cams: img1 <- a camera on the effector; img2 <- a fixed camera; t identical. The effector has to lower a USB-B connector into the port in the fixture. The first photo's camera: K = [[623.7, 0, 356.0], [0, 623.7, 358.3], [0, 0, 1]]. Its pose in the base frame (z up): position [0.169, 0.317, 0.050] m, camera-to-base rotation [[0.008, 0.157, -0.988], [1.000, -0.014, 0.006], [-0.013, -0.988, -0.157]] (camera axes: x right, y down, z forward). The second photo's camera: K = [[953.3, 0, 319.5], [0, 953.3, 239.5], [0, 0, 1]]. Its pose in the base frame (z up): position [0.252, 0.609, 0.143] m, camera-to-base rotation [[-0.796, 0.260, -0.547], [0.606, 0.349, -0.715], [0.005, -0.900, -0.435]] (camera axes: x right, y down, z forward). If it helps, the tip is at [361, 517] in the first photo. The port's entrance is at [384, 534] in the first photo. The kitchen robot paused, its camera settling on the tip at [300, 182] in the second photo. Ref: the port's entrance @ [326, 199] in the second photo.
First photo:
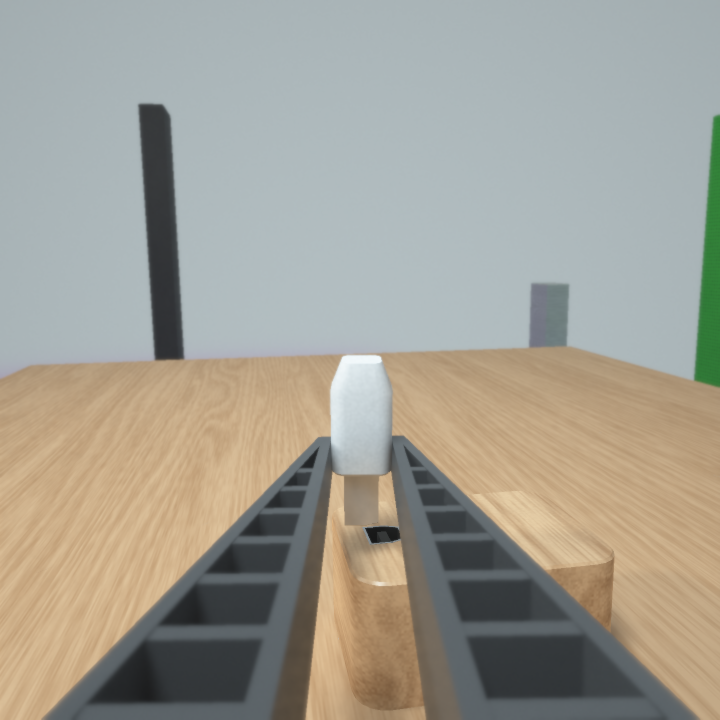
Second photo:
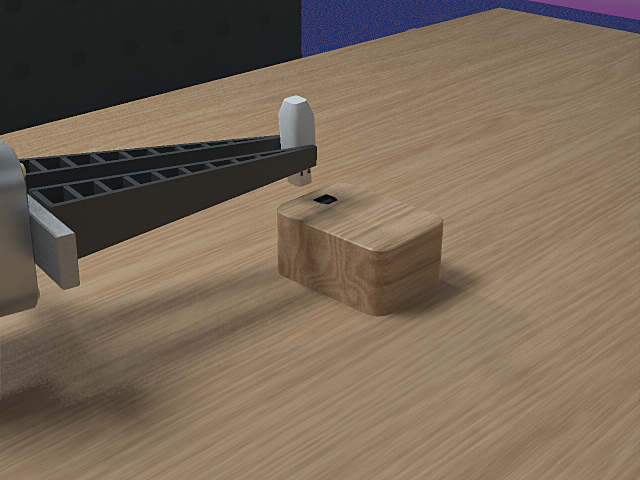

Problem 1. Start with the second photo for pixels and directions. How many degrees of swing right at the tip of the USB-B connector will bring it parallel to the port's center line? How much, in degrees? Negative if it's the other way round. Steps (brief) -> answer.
Tip at [300, 182]
30 mm back along its center line: [296, 113]
If it were straight, that would be at [300, 111]
The difference has a component of 4.4 px left
At about 2.54 px/mm, that's 4.4 / 2.54 = 1.7 mm
Its top leans asin(1.7 / 30) = 3° that way, so its tip points right
Final answer: -3
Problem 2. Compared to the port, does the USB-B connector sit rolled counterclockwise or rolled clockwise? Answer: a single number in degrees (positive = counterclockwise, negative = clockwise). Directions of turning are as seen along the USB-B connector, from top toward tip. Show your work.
Across its tip, its midline runs from [292, 185] to [308, 179]
Matched to the port, that would run from [294, 185] to [307, 178]
So it's rolled about 10° clockwise
Final answer: -10
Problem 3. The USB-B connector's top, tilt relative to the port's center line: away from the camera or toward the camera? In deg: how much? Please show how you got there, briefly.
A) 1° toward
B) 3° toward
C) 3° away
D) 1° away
Tip at [300, 182]
30 mm back along its center line: [296, 113]
If it were straight, that would be at [300, 111]
The difference has a component of 1.4 px toward the camera
At about 0.8 px/mm, that's 1.4 / 0.8 = 1.7 mm
Its top leans asin(1.7 / 30) = 3° that way, so its tip points away from the camera
Final answer: B
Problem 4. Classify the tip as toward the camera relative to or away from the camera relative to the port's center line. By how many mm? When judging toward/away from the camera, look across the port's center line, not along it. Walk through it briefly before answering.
The second photo: tip at [300, 182], port at [326, 199]
The first photo: tip at [361, 517], port at [384, 534]
Let g be the gap along the axis, d the offset away from the second photo's camera, and s the offset to the right in the second photo
s ≈ -10.4 mm
In the second photo it looks 7.0 mm out along the axis: 0.92 g + 0.4 d + 0.01 s = 7.0
In the first photo it looks -5.0 mm across the axis (right is positive): -0.83 d + 0.56 s = -5.0
Solving: g = 8.2 mm, d = -1.0 mm
Final answer: toward, 1.0 mm
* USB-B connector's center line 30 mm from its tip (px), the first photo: [361, 385]
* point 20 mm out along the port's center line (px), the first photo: [383, 452]
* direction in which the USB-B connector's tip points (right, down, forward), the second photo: [0.05, 0.87, 0.49]
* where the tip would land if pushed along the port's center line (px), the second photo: [301, 200]
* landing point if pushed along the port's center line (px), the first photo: [361, 552]
